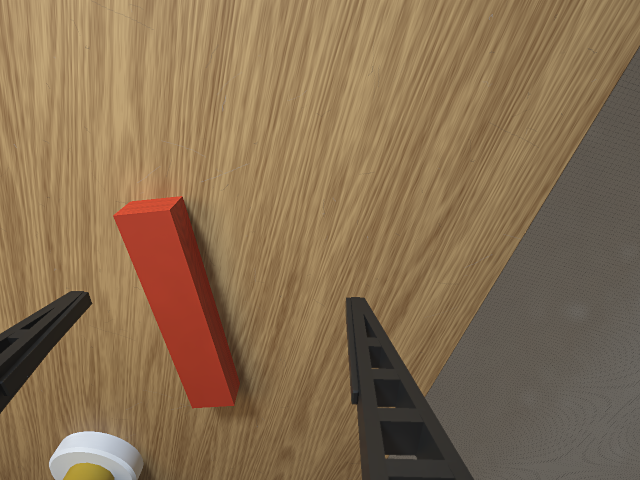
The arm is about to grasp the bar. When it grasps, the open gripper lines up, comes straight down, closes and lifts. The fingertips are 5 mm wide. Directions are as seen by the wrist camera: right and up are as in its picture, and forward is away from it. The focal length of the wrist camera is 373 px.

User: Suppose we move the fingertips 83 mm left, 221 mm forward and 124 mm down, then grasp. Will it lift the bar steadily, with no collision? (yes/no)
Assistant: no

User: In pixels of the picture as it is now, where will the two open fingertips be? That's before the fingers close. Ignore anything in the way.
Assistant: (147, 394) and (239, 397)

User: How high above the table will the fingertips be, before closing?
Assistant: 10 mm

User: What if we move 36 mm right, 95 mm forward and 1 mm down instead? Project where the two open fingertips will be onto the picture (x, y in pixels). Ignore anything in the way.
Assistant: (251, 274) and (396, 277)

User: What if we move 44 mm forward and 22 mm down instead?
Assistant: (150, 332) and (338, 336)

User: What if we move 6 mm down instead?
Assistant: (91, 314) and (345, 320)

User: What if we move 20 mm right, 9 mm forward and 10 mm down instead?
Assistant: (161, 320) and (398, 325)

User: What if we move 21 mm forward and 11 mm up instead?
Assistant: (123, 261) and (341, 265)

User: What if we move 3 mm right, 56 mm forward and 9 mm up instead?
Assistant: (168, 260) and (344, 264)

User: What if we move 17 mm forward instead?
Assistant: (118, 290) and (342, 295)

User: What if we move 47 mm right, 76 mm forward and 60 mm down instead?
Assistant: (265, 387) and (424, 391)
